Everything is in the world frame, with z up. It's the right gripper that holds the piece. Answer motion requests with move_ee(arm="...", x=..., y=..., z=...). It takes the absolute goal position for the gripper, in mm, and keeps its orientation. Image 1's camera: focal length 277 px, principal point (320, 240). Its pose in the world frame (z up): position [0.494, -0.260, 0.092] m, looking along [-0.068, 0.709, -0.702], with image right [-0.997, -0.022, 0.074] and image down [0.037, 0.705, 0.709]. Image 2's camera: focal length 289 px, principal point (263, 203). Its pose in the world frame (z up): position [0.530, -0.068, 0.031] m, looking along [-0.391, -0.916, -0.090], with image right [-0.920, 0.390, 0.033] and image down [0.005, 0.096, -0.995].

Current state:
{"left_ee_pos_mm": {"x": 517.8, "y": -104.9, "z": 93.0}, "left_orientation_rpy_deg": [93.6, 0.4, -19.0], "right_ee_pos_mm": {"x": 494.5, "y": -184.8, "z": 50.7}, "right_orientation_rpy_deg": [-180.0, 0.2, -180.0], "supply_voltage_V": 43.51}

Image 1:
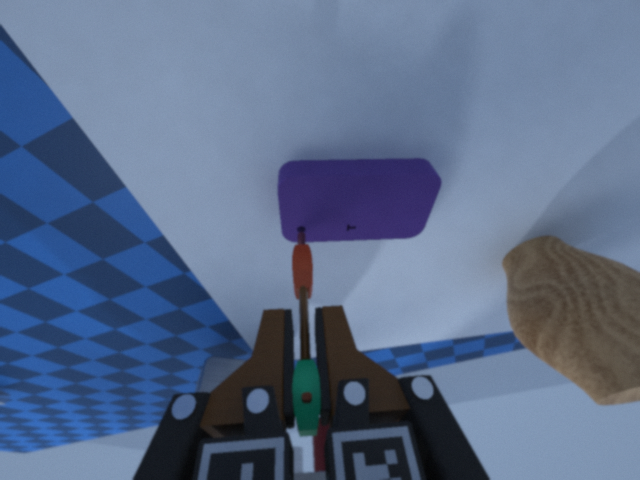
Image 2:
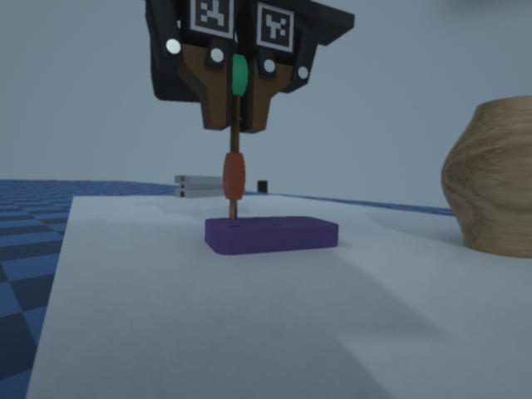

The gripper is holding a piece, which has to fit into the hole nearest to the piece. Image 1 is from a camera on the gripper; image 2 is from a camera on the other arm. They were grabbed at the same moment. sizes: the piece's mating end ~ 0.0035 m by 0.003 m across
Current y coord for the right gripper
-184.8
